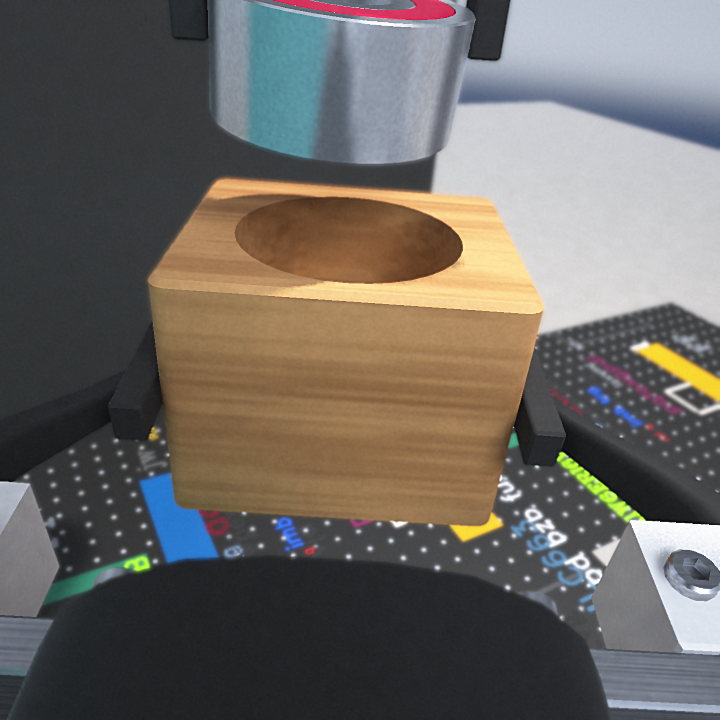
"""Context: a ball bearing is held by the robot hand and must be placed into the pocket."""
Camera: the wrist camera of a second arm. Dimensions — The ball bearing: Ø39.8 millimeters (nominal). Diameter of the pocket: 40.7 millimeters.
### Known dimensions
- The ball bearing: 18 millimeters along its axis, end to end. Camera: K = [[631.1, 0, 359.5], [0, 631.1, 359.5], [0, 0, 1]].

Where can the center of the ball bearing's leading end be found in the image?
(332, 118)

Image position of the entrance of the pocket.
(349, 233)

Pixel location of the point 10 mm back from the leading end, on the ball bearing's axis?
(338, 53)

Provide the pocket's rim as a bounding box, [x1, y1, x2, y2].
[234, 196, 463, 283]

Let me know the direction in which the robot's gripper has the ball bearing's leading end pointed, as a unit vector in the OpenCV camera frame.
[-0.12, 0.79, 0.60]

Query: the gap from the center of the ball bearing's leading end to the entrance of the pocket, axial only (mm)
19.0 mm

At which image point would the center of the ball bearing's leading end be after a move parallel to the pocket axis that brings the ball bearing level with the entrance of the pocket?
(327, 226)

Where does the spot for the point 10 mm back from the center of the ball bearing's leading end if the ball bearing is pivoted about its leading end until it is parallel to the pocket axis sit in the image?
(335, 52)

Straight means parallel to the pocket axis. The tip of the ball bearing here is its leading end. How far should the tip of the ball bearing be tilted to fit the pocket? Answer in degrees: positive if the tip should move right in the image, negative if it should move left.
+3°

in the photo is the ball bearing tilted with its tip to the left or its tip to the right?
left

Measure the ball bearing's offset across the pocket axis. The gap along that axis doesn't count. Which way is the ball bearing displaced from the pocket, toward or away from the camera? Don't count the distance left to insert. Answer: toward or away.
away

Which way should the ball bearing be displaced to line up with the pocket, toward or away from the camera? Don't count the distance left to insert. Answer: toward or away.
toward

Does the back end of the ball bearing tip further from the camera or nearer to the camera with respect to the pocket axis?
nearer

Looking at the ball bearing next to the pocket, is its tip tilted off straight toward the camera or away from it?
Its tip is tilted off away from the camera.

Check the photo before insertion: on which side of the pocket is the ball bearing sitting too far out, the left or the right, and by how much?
The left, 4.1 mm

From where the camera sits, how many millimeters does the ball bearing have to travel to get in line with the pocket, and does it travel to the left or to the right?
4.1 mm, to the right
